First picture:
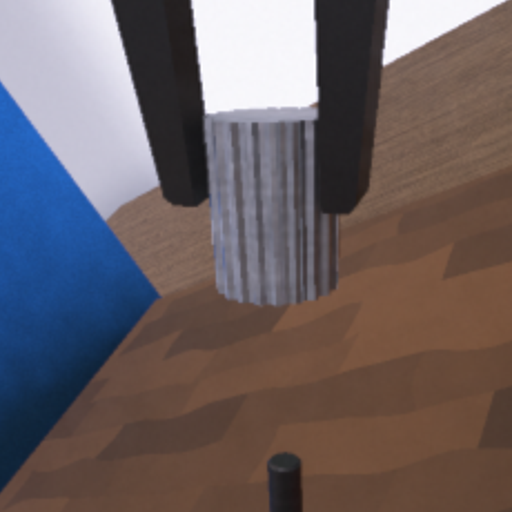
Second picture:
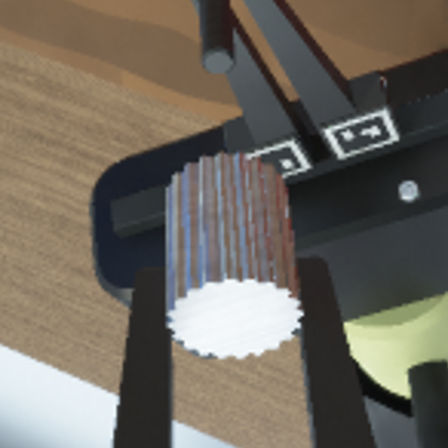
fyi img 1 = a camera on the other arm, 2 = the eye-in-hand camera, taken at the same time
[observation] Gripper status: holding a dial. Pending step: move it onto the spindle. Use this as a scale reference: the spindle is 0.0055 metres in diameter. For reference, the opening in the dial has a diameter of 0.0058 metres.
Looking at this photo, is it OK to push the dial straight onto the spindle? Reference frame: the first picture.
Yes. It's lined up and straight, so push it straight on.
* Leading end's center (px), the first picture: (277, 284)
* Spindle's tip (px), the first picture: (284, 459)
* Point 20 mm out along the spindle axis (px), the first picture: (279, 341)
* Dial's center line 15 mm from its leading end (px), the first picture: (273, 165)
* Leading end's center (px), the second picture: (227, 194)
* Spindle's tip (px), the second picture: (218, 63)
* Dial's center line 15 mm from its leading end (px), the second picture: (232, 282)
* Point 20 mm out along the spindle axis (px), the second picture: (224, 151)
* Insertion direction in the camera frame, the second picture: [-0.04, -0.67, 0.74]
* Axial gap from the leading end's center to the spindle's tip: 28.2 mm
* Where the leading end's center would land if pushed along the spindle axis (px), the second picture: (218, 63)
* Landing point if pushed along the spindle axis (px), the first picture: (284, 459)
